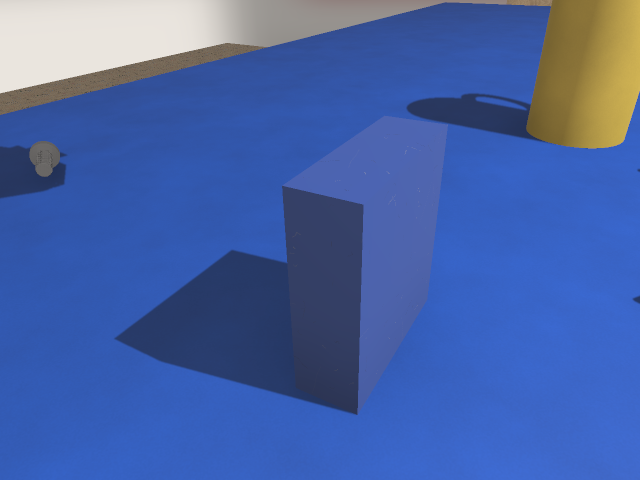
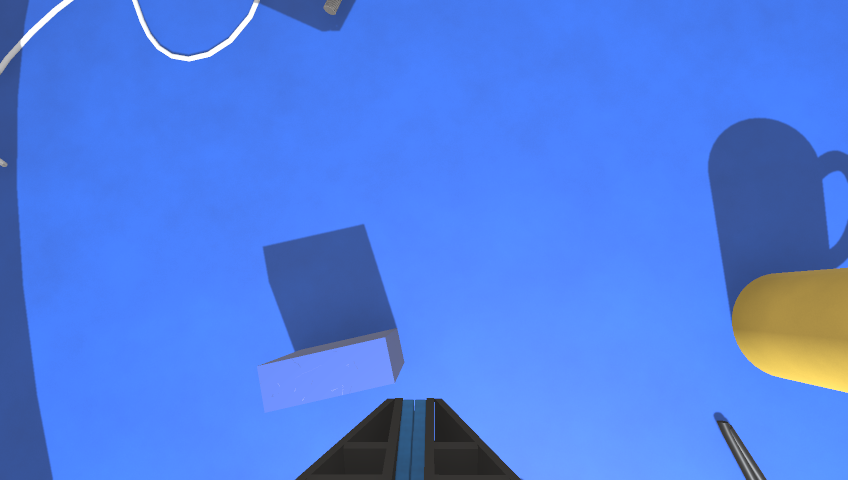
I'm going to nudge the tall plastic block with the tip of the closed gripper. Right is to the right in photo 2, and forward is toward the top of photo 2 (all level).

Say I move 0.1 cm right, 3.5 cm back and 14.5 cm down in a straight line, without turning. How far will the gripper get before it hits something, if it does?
All the way
